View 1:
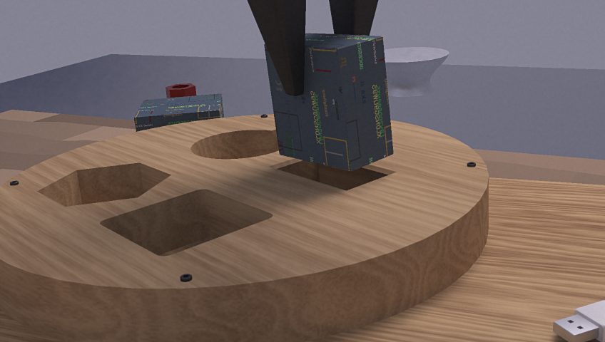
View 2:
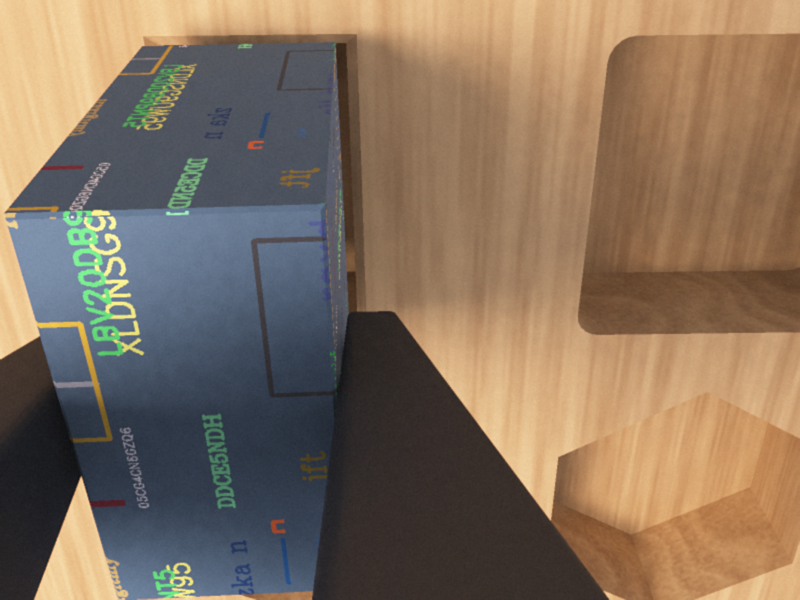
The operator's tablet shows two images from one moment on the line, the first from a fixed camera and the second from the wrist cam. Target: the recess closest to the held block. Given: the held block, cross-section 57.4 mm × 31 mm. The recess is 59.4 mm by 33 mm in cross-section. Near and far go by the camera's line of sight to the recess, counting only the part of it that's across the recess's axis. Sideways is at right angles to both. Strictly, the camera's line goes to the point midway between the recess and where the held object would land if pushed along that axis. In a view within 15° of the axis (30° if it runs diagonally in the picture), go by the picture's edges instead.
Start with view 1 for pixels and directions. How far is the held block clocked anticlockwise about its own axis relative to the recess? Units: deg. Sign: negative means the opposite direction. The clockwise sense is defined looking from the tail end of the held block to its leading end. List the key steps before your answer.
Across its leading end, its midline runs from [314, 162] to [354, 147]
Matched to the recess, that would run from [314, 162] to [354, 147]
So it's rolled about 0°
So: 0

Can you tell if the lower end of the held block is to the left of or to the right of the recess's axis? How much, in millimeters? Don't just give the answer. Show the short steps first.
Leading end at [334, 154], recess at [330, 169]
Gap along the axis ≈ 8.9 mm
Pushed straight in, it lands at [335, 170]
Its miss has a component of 4.8 px to the right
Scale that way ≈ 1.84 px/mm
Offset = 4.8 / 1.84 = 2.6 mm
So: 2.6 mm right

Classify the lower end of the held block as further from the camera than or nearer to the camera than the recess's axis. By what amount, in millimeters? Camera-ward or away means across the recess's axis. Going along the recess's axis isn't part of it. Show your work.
View 1: leading end at [334, 154], recess at [330, 169]
View 2: leading end at [257, 204], recess at [266, 204]
Let g be the gap along the axis, d the offset away from view 1's camera, and s the offset to the right in view 1
s ≈ 2.6 mm
In view 1 it looks 7.6 mm out along the axis: 0.95 g + 0.31 d = 7.6
In view 2 it looks 0.6 mm out along the axis: 0.42 g + 0.85 d - 0.31 s = 0.6
Solving: g = 8.9 mm, d = -2.7 mm
So: 2.7 mm nearer

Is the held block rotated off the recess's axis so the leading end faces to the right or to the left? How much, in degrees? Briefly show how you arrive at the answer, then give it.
Leading end at [334, 154]
50 mm back along its center line: [324, 63]
If it were straight, that would be at [329, 62]
The difference has a component of 5.2 px to the left
At about 1.93 px/mm, that's 5.2 / 1.93 = 2.7 mm
Its tail end leans asin(2.7 / 50) = 3° that way, so its leading end points to the right
So: 3 degrees right

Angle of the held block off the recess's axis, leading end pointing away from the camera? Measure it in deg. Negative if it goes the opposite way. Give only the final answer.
0

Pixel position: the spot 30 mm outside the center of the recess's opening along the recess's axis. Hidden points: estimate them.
[327, 115]

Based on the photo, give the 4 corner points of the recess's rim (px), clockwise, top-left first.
[273, 166], [317, 152], [391, 172], [346, 188]

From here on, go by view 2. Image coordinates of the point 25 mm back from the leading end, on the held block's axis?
[241, 273]

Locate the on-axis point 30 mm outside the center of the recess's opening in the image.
[241, 278]

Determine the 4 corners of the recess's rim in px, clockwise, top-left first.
[156, 47], [345, 45], [357, 333], [201, 335]

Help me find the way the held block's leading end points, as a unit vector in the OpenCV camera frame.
[-0.05, -0.53, 0.85]

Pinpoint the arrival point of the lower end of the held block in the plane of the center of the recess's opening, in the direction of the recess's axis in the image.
[264, 185]

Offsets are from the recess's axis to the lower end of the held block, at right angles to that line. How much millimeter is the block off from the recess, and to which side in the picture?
1.6 mm to the left
